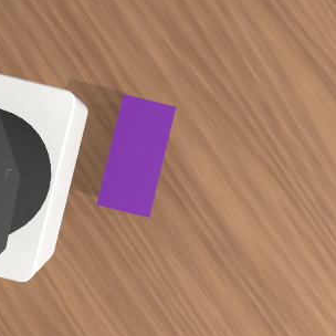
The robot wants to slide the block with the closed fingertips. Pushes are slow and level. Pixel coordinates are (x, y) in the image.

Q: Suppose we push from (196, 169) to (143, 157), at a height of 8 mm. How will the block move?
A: It slides along with almost no turn.
